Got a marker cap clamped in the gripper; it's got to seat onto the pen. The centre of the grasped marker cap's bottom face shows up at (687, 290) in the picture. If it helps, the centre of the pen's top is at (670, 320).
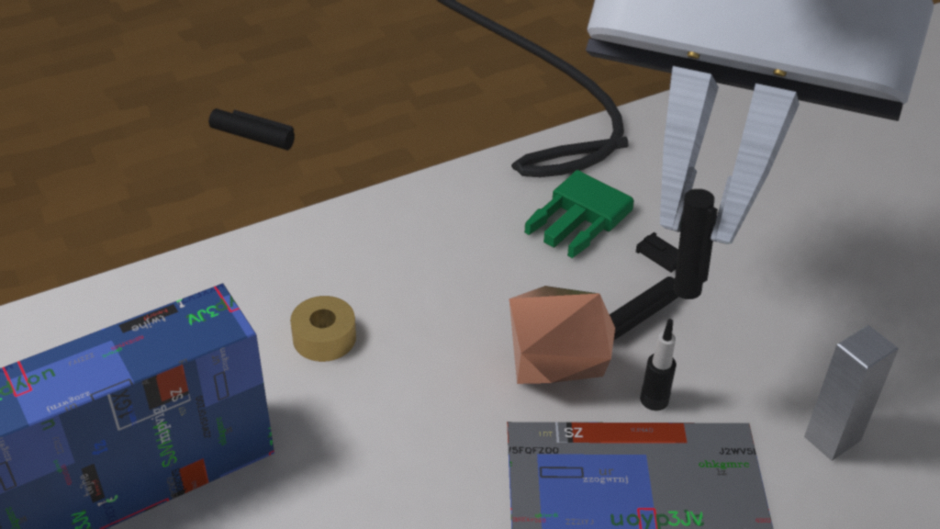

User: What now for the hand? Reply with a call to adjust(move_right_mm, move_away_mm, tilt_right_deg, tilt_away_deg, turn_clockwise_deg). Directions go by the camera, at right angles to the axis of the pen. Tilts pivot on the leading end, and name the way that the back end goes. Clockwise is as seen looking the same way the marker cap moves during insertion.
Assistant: adjust(-4.5, 1.6, 3, -1, 0)
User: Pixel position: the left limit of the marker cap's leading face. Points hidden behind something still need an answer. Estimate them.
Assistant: (673, 288)
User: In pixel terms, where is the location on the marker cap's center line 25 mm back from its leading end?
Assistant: (693, 246)
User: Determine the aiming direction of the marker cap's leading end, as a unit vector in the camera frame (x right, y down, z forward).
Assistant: [0.03, 0.74, 0.68]
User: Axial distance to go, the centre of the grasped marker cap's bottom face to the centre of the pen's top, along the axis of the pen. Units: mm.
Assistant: 21.9 mm
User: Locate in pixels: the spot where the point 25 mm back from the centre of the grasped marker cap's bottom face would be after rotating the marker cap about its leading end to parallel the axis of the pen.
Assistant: (696, 247)
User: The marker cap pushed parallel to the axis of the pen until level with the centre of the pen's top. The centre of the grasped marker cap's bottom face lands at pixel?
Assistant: (680, 325)
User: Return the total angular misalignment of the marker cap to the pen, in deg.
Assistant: 3
